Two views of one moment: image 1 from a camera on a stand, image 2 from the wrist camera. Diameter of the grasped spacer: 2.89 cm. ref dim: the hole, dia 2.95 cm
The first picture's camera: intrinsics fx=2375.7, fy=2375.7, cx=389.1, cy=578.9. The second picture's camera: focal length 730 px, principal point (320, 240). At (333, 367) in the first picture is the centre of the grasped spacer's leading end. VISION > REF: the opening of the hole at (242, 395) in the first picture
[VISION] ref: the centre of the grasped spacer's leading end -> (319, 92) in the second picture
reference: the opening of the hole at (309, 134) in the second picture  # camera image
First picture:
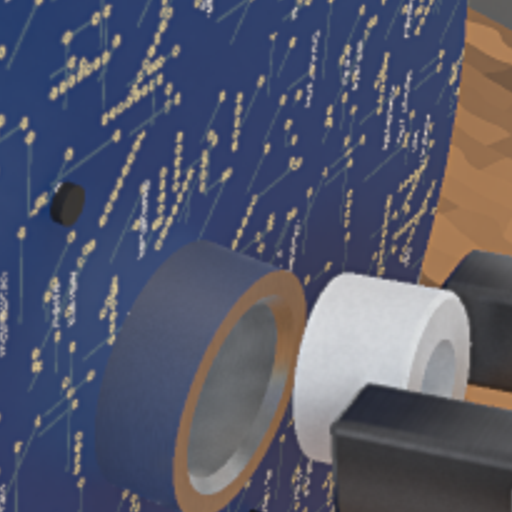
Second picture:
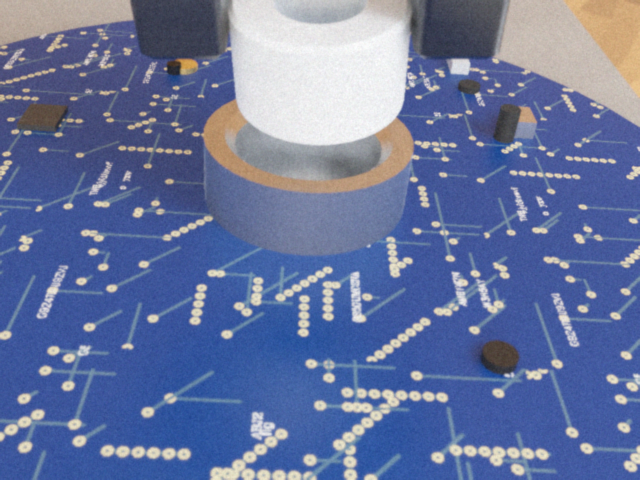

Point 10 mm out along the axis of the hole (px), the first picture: (297, 418)
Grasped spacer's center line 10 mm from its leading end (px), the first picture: (393, 379)
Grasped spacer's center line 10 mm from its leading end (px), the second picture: (319, 40)
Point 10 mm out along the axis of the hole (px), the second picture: (312, 88)
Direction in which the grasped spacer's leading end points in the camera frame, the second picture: [0.00, 0.69, 0.72]
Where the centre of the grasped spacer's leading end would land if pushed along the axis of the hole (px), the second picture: (313, 168)
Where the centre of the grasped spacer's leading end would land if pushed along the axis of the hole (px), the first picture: (245, 332)

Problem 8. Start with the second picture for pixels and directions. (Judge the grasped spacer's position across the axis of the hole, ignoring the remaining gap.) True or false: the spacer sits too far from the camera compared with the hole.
False

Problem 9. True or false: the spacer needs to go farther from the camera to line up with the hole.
True

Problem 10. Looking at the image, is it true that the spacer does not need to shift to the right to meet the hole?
Yes

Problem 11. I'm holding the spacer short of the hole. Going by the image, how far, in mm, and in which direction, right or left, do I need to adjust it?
1.4 mm, left

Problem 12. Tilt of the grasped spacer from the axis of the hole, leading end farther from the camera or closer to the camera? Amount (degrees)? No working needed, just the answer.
9 deg farther

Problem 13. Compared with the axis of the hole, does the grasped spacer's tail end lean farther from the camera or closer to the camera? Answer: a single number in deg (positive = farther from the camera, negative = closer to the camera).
-9

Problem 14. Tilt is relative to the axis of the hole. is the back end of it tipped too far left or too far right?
left

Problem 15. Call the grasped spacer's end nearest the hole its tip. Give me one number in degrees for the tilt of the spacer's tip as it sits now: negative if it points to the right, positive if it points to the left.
-4°

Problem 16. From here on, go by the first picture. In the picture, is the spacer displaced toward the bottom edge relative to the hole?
No

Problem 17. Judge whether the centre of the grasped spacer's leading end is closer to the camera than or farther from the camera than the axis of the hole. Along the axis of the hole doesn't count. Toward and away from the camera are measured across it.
Closer

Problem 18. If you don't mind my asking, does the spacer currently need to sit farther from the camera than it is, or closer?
farther
